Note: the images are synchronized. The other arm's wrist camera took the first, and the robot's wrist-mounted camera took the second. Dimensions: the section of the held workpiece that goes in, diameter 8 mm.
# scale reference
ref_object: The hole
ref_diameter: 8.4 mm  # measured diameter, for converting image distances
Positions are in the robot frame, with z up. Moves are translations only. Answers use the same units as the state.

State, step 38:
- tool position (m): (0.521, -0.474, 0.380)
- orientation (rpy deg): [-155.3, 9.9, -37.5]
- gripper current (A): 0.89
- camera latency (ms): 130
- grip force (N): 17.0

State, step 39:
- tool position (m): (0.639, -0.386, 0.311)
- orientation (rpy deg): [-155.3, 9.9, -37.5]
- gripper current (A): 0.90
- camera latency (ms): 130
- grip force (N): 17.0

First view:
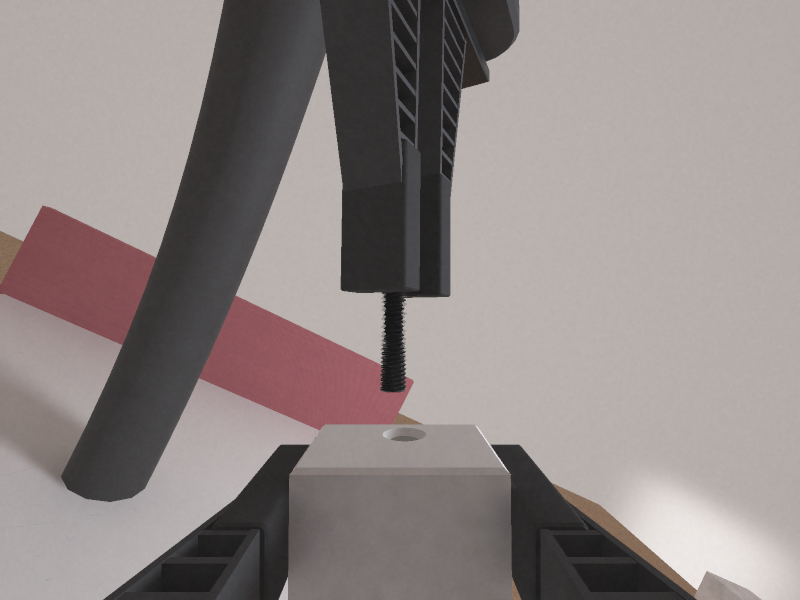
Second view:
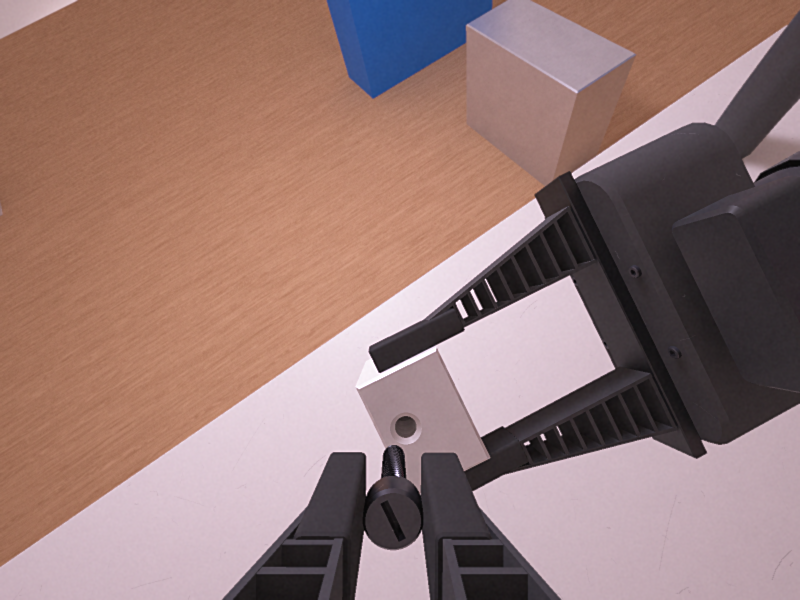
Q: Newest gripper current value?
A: 0.90 A
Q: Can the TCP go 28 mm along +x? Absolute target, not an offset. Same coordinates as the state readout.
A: (0.667, -0.386, 0.311)
